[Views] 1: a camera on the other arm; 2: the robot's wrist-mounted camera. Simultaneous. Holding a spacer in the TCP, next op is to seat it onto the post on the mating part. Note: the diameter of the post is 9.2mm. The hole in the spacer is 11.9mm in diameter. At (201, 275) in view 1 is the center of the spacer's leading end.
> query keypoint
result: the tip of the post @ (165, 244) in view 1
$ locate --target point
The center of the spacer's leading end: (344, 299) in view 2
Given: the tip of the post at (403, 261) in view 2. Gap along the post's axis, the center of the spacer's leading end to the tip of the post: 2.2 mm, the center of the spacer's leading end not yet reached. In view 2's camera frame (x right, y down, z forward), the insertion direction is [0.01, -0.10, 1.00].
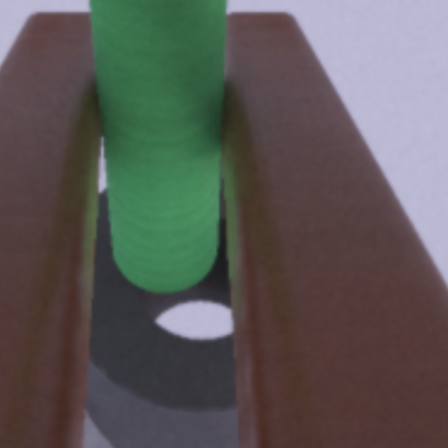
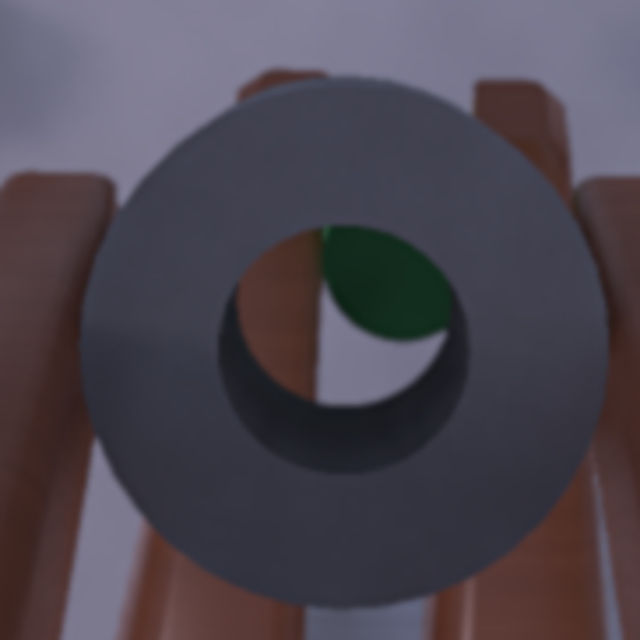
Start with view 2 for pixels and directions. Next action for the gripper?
Shift the spacer 3.3 mm to the right and 1.9 mm toward the top of the picture. Then guide it straight on.
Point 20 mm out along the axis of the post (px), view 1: (167, 329)
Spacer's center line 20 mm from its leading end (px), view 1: (200, 356)
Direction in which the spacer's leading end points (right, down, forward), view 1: [-0.01, -0.51, -0.86]
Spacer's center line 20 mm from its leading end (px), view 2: (344, 350)
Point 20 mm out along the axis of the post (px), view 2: (413, 304)
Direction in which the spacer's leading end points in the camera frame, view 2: [0.01, -0.10, 1.00]
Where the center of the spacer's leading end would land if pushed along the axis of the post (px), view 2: (344, 294)
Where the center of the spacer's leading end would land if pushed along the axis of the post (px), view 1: (202, 265)

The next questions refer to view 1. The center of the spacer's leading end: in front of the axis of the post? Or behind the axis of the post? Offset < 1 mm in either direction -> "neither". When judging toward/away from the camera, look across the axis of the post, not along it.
In front

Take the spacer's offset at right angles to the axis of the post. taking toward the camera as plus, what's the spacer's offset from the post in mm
+2.0 mm
